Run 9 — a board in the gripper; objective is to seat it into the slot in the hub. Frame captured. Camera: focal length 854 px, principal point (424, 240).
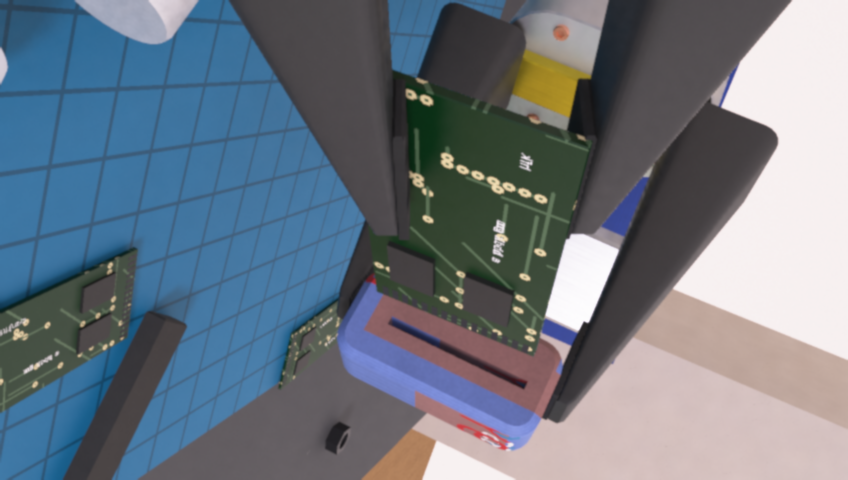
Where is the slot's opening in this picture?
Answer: (456, 352)
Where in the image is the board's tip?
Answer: (455, 320)
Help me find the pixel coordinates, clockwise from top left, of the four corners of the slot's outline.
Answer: (391, 316), (528, 381), (524, 389), (387, 324)
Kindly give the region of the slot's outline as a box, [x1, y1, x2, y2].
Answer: [387, 316, 528, 389]
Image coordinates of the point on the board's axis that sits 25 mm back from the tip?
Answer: (458, 255)
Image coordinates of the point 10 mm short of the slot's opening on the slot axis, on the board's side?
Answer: (459, 337)
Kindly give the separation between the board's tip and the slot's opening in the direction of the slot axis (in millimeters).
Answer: 24.1
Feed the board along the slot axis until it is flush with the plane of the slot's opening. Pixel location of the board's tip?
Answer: (450, 359)
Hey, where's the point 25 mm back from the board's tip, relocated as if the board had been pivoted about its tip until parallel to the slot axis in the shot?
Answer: (462, 267)
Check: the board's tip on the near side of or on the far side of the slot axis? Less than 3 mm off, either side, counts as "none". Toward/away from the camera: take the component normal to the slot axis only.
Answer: none
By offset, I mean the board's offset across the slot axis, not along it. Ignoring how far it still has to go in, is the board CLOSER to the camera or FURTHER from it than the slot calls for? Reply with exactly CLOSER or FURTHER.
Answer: CLOSER
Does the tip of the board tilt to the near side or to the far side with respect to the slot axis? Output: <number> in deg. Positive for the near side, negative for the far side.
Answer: +4
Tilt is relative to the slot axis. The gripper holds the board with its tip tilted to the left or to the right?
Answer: The tip is tilted to the right.
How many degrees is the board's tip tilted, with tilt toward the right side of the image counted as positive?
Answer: 2°
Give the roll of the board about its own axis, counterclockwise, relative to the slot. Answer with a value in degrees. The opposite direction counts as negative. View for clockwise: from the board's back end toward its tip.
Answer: +2
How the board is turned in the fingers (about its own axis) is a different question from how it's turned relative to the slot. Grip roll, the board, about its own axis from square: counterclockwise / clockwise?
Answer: Clockwise
